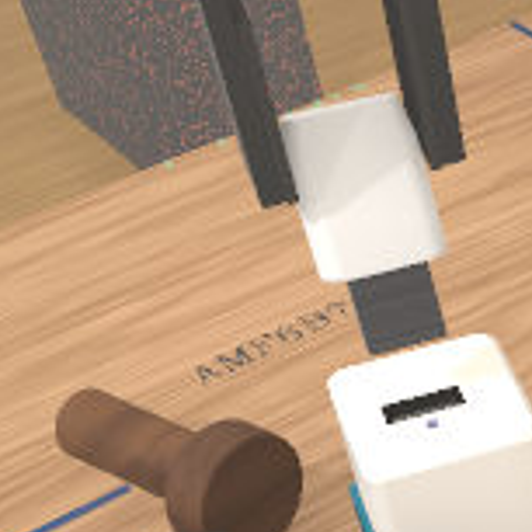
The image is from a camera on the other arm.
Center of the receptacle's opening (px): (423, 404)
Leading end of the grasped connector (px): (407, 343)
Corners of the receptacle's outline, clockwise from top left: (379, 406), (458, 384), (466, 403), (387, 425)
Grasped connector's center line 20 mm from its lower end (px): (369, 211)
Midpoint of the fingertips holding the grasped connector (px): (355, 162)
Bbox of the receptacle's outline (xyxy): [379, 384, 466, 425]
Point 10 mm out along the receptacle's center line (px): (410, 352)
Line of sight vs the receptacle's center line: 53°
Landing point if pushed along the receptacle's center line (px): (421, 400)
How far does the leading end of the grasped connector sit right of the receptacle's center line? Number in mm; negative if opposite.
0
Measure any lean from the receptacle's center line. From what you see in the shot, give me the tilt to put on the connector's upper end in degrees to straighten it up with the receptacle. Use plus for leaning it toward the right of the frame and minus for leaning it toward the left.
2°
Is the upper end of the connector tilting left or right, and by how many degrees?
Left, 2 degrees
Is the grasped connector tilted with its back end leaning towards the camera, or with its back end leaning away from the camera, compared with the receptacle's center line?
Away
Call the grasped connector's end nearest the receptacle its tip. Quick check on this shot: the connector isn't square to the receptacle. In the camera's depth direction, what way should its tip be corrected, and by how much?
Away from the camera, 21°
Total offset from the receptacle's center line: 1 mm
